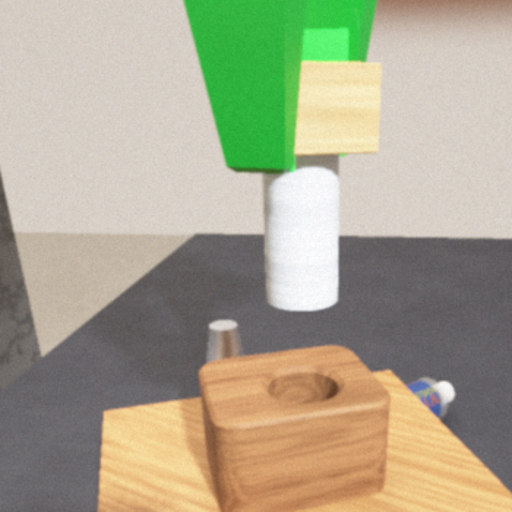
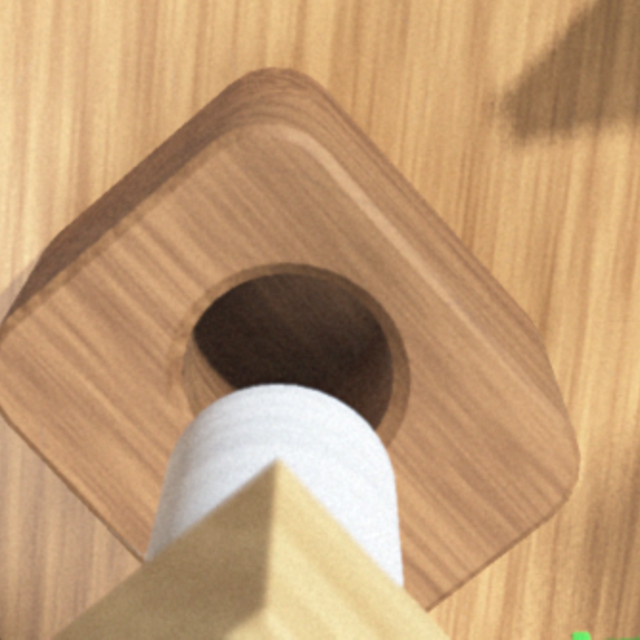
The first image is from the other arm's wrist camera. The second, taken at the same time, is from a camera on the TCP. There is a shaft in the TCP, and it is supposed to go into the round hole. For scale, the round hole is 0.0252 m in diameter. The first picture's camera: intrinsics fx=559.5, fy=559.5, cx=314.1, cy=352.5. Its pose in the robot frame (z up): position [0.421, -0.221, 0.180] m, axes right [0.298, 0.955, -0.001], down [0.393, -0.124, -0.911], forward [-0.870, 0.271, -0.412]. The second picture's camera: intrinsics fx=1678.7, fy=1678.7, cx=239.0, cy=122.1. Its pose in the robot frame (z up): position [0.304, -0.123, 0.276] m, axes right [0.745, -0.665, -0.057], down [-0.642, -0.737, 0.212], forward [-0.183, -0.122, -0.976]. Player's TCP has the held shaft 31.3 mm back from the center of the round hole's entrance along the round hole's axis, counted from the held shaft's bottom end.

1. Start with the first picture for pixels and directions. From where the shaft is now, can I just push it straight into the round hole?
Yes. It's lined up and straight, so slide it straight in.
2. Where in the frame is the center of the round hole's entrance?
[303, 383]
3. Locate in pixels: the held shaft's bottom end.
[302, 298]
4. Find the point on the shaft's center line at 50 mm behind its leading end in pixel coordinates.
[300, 134]
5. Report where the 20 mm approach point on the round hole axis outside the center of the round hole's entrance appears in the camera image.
[302, 330]
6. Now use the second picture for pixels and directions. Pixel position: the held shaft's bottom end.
[279, 494]
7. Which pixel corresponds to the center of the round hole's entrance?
[287, 380]
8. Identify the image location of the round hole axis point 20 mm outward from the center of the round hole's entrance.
[281, 448]
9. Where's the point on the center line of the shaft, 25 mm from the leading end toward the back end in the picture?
[269, 620]
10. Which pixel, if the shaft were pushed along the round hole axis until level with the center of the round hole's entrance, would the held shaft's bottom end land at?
[288, 380]
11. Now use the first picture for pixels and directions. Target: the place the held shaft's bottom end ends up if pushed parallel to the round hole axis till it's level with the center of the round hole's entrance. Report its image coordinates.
[303, 383]
